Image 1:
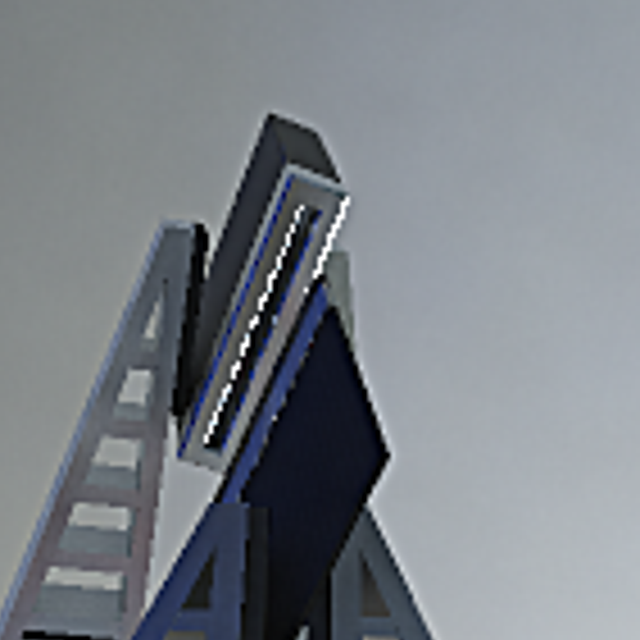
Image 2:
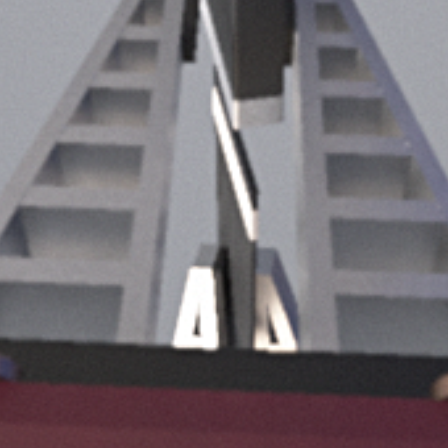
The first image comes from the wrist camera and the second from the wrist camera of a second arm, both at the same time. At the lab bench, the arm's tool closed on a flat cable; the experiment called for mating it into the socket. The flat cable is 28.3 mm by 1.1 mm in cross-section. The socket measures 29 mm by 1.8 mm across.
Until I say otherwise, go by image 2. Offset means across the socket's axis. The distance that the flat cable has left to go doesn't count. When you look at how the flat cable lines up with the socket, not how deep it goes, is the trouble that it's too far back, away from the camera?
No
